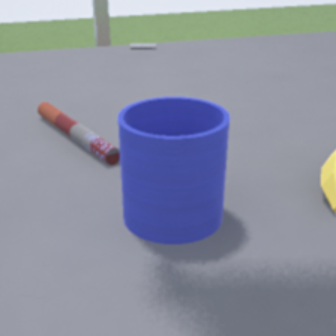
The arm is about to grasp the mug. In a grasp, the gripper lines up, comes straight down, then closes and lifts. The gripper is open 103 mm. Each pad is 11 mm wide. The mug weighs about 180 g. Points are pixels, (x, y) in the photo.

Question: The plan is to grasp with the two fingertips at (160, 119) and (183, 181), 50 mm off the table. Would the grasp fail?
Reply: No.
